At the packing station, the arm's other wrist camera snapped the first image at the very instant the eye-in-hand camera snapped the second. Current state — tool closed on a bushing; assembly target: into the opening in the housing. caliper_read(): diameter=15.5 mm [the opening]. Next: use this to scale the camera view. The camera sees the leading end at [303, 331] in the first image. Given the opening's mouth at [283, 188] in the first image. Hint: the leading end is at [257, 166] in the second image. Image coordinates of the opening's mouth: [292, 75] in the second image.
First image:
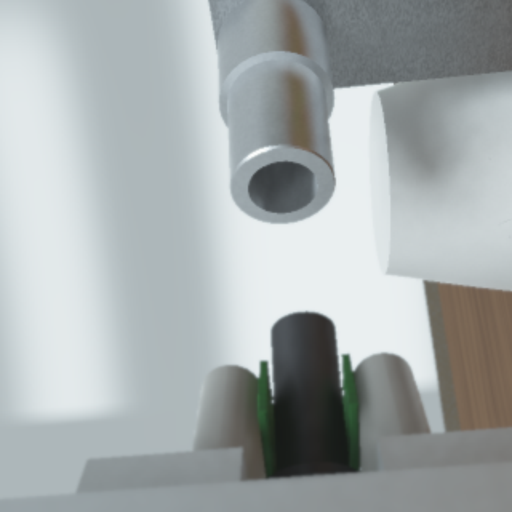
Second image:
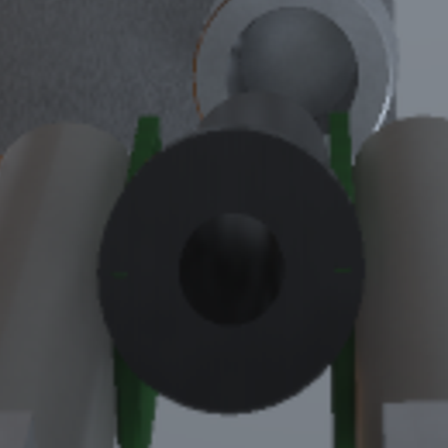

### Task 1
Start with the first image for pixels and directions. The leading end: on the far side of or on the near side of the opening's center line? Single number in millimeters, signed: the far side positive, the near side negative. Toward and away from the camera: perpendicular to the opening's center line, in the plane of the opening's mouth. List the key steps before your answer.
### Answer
Leading end at [303, 331], opening at [283, 188]
Gap along the axis ≈ 40.9 mm
Pushed straight in, it lands at [290, 172]
Its miss has a component of 15.3 px to the near side
Scale that way ≈ 3.45 px/mm
Offset = 15.3 / 3.45 = 4.4 mm
Answer: -4.4
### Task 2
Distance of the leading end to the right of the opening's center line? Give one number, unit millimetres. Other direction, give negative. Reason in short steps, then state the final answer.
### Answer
Leading end at [303, 331], opening at [283, 188]
Gap along the axis ≈ 40.9 mm
Pushed straight in, it lands at [290, 172]
Its miss has a component of 8.5 px right
Scale that way ≈ 4.62 px/mm
Offset = 8.5 / 4.62 = 1.8 mm
Answer: +1.8
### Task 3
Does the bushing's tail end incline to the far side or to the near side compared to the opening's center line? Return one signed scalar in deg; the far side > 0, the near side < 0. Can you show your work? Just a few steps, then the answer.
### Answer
If it were straight, the bushing would be seen about 56° from end-on
It's seen about 53° from end-on
Its tail end leans 56 - 53 = 3° to the near side, so its leading end points to the far side
Answer: -3
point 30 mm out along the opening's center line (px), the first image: [291, 299]
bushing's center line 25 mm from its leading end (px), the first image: [311, 448]
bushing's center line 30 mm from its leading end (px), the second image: [235, 253]
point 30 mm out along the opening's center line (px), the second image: [283, 100]
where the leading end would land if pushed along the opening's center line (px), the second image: [276, 115]
